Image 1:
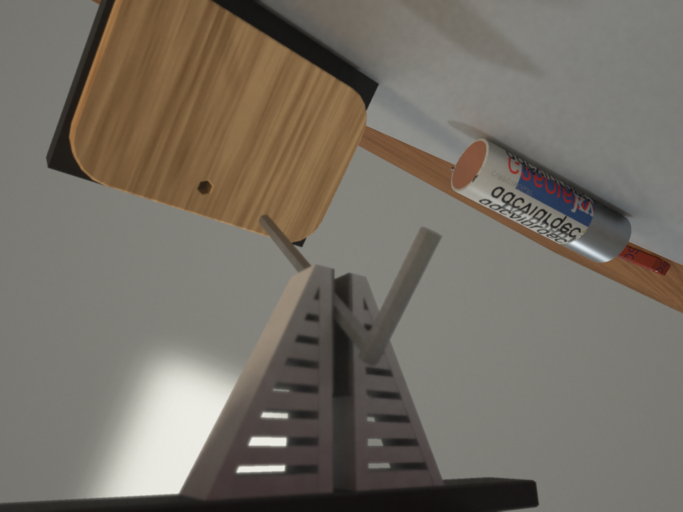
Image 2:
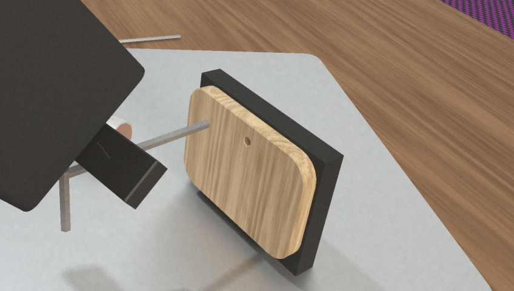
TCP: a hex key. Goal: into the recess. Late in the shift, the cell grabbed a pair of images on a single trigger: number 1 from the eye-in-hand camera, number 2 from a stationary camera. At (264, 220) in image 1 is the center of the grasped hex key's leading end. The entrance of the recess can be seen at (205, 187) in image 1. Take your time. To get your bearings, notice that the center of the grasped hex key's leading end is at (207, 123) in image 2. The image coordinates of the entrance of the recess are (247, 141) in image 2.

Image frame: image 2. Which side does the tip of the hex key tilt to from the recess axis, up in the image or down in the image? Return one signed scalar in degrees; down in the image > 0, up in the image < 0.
-3
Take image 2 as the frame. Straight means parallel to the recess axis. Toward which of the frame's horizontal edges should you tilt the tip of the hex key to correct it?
Toward the bottom edge
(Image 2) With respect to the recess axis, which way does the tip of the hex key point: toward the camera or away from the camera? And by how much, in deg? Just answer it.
Away, 6°
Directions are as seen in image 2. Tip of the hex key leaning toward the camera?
No
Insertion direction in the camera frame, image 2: [0.75, -0.26, 0.60]
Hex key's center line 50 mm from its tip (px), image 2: (111, 157)
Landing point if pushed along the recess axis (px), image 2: (223, 119)
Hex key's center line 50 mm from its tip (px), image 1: (328, 298)
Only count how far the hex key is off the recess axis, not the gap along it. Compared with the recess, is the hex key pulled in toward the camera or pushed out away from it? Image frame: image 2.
Pushed out
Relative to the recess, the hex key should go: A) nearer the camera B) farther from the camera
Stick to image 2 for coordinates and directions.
A
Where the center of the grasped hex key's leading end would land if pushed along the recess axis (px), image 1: (253, 210)
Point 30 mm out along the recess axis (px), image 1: (240, 223)
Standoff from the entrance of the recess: 8.8 mm
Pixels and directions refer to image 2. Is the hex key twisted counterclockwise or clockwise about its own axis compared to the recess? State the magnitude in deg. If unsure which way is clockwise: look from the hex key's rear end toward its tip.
Counterclockwise, 3°
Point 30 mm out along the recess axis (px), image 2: (190, 160)
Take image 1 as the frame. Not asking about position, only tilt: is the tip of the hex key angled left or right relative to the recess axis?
Right
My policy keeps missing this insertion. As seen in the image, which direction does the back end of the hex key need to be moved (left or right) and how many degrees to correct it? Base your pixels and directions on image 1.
Right, 6 degrees
